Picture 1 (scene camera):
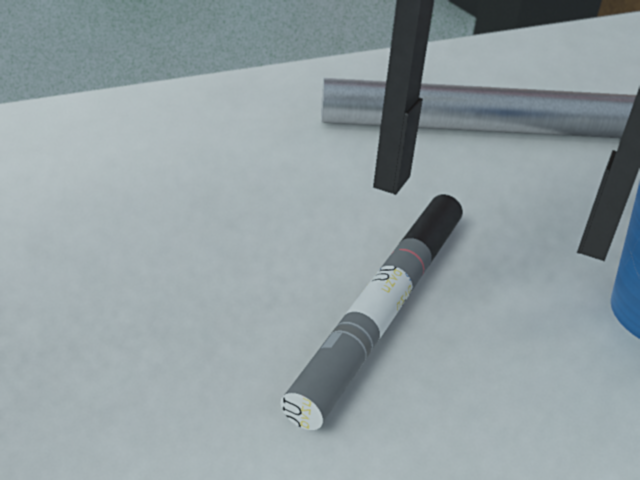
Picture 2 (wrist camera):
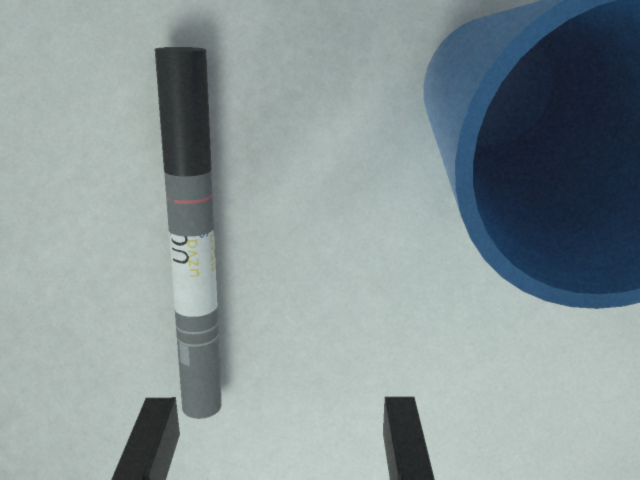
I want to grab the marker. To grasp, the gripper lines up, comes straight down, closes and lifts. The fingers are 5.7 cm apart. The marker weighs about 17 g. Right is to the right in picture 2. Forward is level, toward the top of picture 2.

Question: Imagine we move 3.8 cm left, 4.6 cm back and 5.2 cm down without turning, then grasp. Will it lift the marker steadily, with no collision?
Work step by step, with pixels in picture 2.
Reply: Open fingertips: [119, 426] and [267, 425]
Their height above the table: 2.2 cm
Way in: clear.
Between the pads: nothing. They close 0.6 cm short of it.
Answer: No

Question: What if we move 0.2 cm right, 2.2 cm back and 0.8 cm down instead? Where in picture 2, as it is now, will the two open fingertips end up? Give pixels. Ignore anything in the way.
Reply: [196, 457] and [383, 456]

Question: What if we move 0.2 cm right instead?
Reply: [185, 415] and [390, 414]

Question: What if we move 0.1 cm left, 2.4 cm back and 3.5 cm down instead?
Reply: [201, 405] and [365, 404]

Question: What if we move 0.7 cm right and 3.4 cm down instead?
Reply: [220, 349] and [393, 349]
